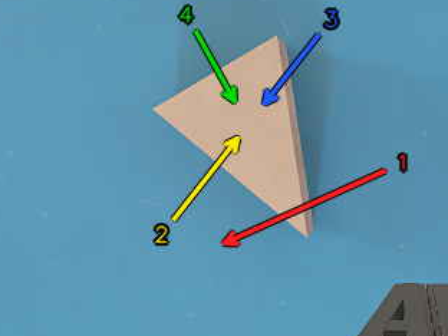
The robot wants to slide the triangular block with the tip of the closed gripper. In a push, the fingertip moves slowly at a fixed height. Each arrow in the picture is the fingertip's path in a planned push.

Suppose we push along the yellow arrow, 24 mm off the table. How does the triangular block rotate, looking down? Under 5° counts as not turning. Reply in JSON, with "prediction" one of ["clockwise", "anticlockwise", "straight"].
{"prediction": "straight"}
